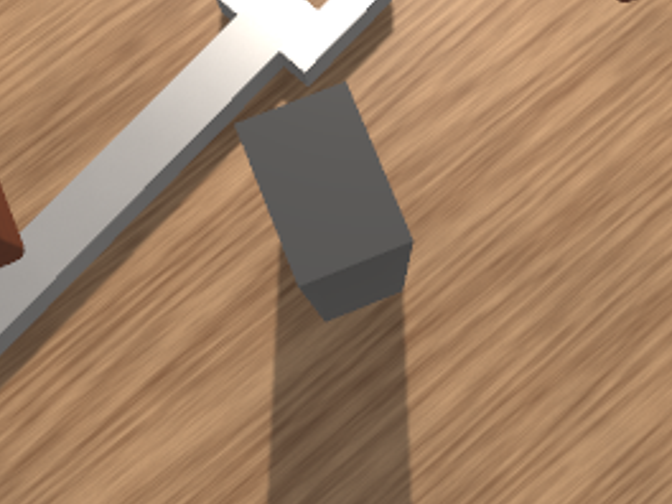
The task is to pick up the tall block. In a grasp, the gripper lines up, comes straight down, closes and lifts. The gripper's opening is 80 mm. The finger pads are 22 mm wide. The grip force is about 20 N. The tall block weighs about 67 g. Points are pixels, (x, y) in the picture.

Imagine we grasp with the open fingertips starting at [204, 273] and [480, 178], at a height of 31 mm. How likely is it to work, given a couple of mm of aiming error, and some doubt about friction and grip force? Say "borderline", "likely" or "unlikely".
likely
